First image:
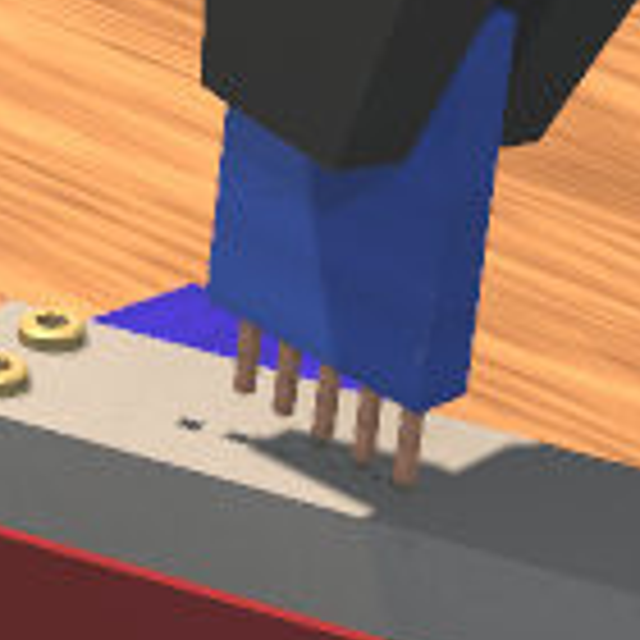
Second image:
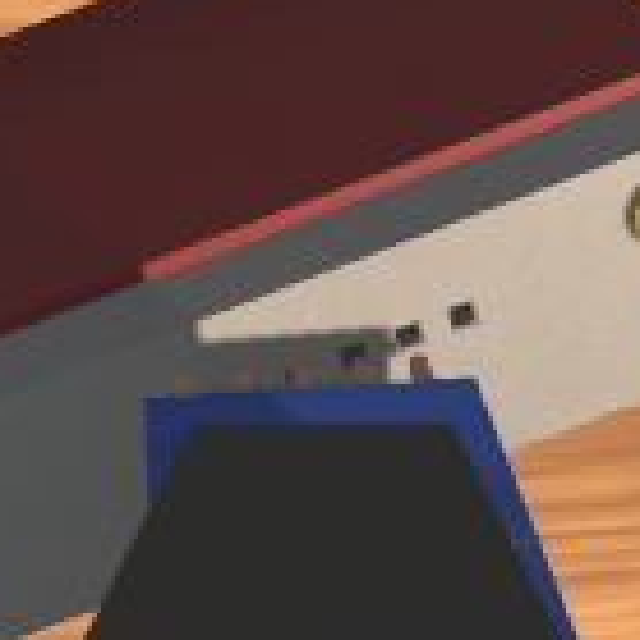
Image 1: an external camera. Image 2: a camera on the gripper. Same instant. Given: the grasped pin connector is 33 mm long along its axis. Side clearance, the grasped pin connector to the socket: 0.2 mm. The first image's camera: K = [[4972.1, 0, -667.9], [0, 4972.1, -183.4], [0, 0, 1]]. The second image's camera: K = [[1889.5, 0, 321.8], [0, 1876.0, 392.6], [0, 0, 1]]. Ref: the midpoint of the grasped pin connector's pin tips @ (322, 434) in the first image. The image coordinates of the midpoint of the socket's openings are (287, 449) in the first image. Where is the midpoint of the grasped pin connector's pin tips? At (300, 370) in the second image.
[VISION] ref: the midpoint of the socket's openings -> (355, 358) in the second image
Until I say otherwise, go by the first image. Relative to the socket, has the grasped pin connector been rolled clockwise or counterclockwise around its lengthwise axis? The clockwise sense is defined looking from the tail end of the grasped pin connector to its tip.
Clockwise
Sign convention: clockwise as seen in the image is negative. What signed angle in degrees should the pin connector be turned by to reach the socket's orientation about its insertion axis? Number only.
18
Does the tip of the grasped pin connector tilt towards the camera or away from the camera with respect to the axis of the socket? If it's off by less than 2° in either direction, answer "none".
Away
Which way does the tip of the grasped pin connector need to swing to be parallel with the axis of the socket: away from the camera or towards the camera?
Towards
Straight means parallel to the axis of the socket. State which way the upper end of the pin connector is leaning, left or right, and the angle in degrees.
Right, 3 degrees
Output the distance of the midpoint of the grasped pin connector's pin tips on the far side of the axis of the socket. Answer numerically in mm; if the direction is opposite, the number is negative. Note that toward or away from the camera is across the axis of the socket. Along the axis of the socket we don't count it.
-3
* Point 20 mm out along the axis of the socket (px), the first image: (303, 171)
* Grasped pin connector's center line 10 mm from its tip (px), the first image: (339, 299)
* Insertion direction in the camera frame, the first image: [0.01, 0.94, 0.33]
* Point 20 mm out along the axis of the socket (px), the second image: (428, 527)
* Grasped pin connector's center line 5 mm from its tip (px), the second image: (308, 409)
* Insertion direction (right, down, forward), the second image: [-0.17, -0.46, 0.87]
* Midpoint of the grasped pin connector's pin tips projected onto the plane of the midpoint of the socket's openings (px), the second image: (292, 348)
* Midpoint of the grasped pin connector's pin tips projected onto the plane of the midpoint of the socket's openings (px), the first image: (320, 474)
